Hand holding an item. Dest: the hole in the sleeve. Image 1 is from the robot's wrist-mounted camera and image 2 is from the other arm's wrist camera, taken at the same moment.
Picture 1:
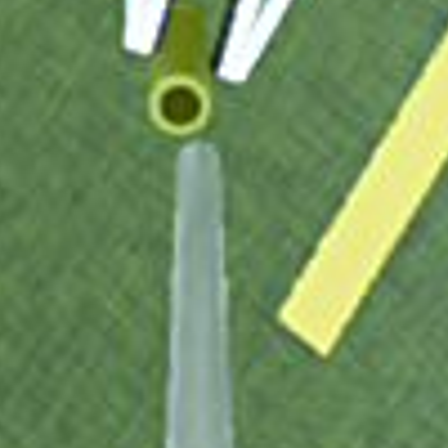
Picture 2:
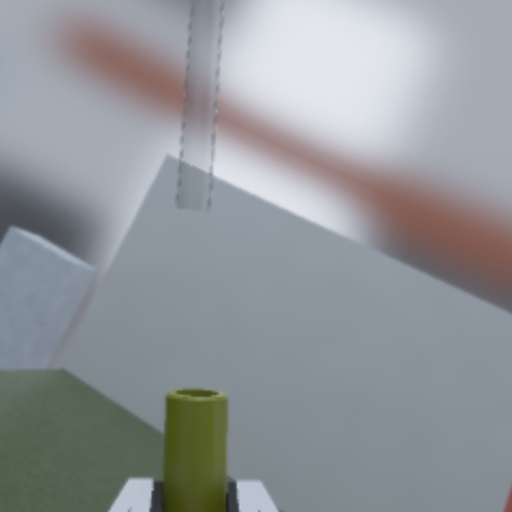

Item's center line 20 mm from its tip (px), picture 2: (201, 92)
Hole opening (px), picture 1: (180, 105)
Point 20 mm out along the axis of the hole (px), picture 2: (199, 264)
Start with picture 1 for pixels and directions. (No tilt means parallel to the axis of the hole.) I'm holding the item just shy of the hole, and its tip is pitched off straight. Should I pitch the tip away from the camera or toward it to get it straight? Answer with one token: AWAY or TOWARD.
TOWARD
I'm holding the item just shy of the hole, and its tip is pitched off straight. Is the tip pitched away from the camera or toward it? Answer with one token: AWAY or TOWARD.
AWAY
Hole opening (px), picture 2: (196, 392)
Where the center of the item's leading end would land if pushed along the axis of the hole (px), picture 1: (197, 80)
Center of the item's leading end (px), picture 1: (198, 162)
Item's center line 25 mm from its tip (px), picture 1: (199, 230)
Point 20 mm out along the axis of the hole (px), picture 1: (179, 163)
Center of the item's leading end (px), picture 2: (193, 209)
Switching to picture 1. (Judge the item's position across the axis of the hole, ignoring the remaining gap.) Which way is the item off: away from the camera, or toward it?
toward
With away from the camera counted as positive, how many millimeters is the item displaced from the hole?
-4 mm
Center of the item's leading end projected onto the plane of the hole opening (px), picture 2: (188, 397)
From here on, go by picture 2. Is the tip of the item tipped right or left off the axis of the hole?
Left
